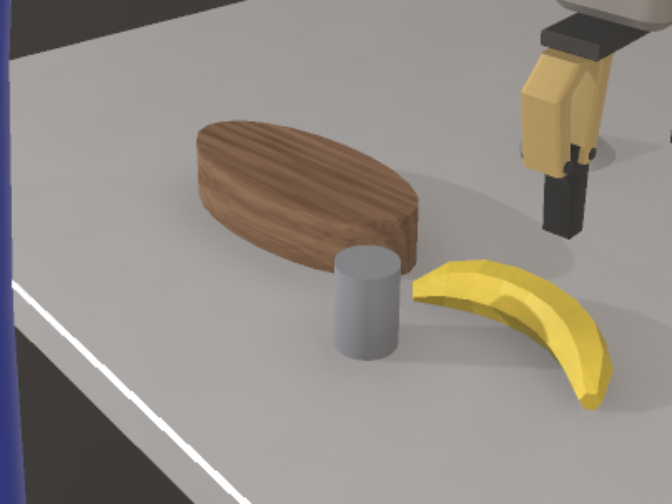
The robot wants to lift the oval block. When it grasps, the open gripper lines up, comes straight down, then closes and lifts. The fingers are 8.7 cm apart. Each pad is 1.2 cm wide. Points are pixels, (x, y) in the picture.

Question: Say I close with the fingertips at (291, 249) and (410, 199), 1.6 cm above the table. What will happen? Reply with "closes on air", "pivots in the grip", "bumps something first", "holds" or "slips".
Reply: holds
